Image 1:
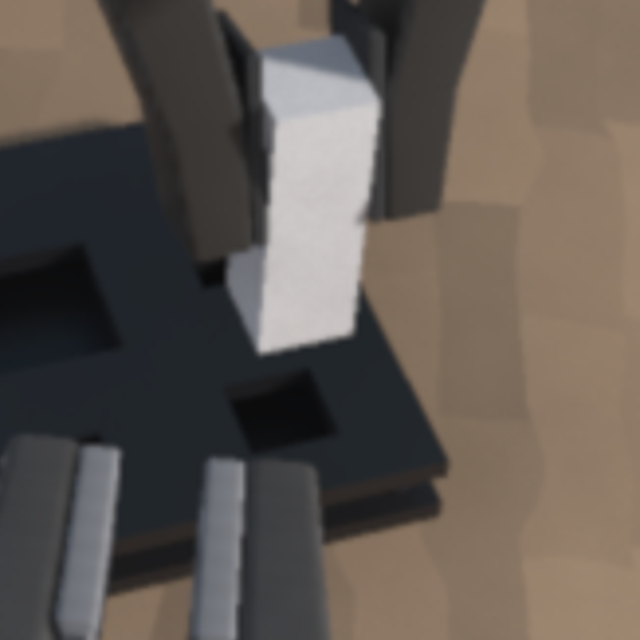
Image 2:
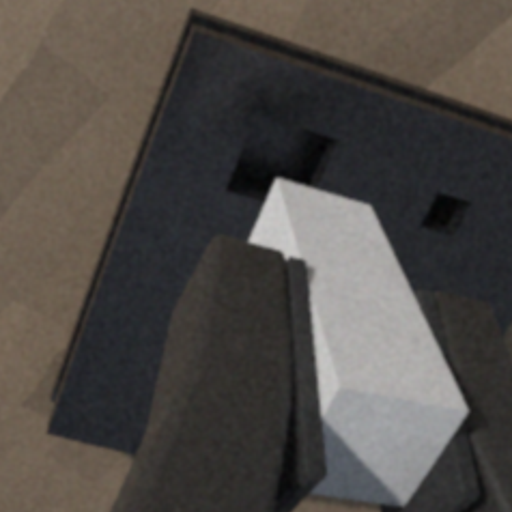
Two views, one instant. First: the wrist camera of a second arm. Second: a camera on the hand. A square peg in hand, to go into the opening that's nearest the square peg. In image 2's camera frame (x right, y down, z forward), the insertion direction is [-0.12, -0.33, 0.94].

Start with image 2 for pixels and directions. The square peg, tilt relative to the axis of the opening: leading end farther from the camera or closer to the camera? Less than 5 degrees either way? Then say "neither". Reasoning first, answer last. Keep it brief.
If it were straight, the square peg would be seen about 32° from end-on
It's seen about 32° from end-on
Its back end leans 32 - 32 = 0°
So: neither
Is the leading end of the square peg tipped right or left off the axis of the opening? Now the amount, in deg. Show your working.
Leading end at [304, 234]
30 mm back along its center line: [356, 395]
If it were straight, that would be at [357, 395]
The difference has a component of 0.9 px left
At about 10.79 px/mm, that's 0.9 / 10.79 = 0.1 mm
Its back end leans asin(0.1 / 30) = 0° that way
So: 0 degrees
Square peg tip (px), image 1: [289, 308]
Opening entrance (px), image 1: [280, 410]
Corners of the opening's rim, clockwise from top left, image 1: [221, 386], [309, 367], [341, 434], [251, 455]
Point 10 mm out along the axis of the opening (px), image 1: [285, 359]
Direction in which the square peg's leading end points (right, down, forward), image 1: [-0.05, 0.65, 0.76]
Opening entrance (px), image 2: [281, 165]
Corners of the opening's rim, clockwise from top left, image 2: [257, 113], [339, 140], [305, 214], [225, 190]
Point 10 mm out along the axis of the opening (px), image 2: [292, 198]
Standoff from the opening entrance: 19.5 mm
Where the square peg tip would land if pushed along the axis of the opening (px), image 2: [281, 165]
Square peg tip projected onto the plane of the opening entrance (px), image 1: [280, 410]
